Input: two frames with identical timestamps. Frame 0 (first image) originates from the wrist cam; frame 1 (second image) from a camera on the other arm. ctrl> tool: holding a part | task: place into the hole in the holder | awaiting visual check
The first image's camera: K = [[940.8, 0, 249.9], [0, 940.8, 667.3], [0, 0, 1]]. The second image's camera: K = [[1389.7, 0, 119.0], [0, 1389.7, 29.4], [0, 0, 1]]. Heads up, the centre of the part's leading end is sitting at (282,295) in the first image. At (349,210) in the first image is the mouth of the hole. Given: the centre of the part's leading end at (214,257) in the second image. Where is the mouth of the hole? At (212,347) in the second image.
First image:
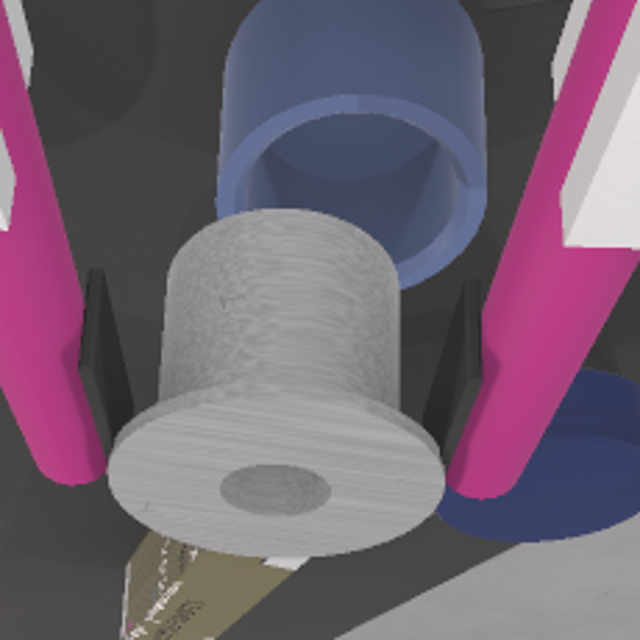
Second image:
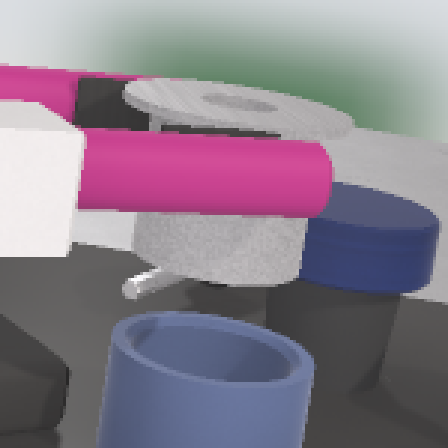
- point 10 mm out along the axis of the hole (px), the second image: (220,300)
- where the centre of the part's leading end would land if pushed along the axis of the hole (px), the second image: (197,366)
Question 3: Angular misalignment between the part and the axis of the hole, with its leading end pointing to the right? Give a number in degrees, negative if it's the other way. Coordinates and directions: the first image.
0
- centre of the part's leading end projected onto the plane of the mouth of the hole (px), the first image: (287,168)
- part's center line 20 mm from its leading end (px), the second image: (230,156)
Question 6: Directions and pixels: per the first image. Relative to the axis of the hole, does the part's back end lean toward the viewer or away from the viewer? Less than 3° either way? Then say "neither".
neither
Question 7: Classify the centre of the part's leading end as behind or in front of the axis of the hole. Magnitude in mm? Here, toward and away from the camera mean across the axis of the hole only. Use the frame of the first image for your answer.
in front, 8 mm
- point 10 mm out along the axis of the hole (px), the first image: (349,264)
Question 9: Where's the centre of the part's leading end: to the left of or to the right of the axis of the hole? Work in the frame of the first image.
left
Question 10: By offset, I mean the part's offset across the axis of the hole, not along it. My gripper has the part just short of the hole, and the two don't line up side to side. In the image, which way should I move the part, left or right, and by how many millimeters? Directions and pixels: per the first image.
Right, 10 mm
